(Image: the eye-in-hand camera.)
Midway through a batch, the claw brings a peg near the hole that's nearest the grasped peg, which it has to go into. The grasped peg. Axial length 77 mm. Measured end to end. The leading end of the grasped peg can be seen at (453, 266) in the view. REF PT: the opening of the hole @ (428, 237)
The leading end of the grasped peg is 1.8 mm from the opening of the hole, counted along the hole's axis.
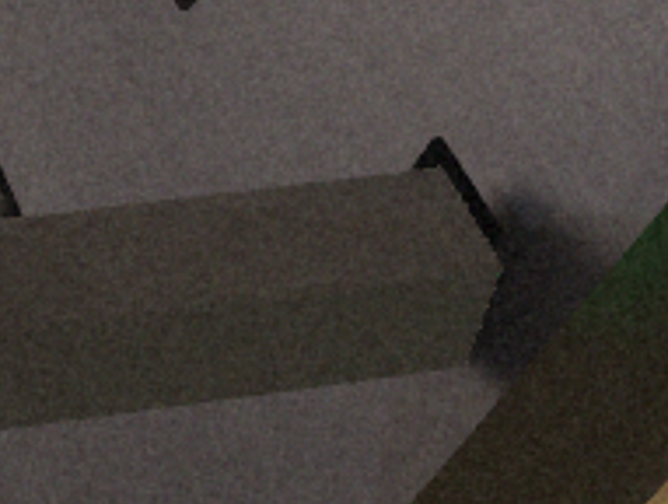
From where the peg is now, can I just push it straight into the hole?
No. Swing the peg's back end 15.7° up in the image and 14.3° towards the camera, pivoting on its tip. Shift the peg 1.5 mm up in the image and 4.7 mm away from the camera. Then slide it straight in.
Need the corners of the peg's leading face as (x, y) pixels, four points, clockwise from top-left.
(441, 161), (505, 266), (465, 372), (406, 267)
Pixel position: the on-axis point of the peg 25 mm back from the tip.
(55, 318)
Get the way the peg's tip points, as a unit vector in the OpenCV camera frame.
[0.97, -0.12, 0.19]
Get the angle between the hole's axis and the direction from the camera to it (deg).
48.6°
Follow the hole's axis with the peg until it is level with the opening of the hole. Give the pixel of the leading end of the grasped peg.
(476, 270)
